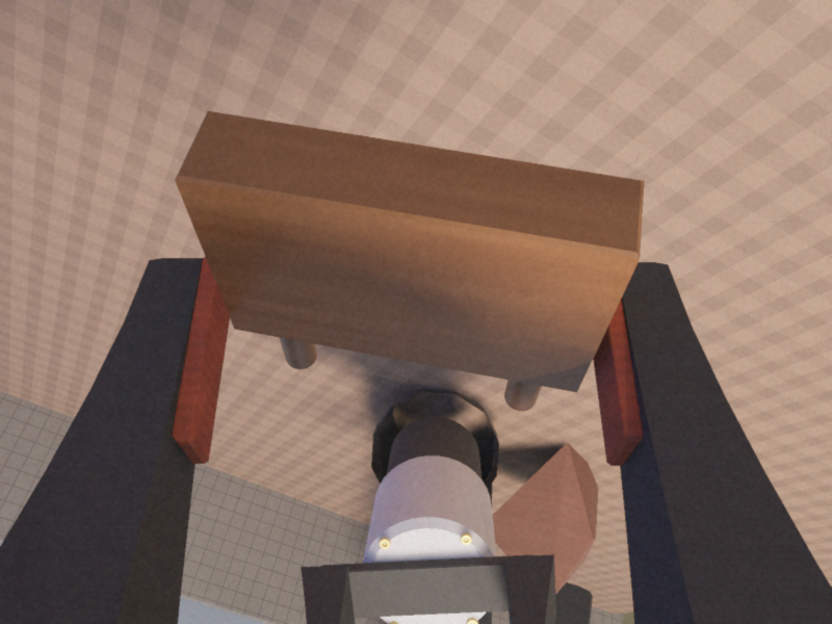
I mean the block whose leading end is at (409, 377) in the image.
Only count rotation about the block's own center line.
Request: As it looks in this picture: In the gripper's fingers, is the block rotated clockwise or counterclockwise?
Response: clockwise
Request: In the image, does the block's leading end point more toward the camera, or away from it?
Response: away
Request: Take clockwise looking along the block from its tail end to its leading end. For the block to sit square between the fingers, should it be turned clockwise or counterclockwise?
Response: counterclockwise
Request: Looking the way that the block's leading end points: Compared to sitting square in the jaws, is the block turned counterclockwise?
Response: no
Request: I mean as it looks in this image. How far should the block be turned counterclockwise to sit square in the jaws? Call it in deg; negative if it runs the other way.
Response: 11
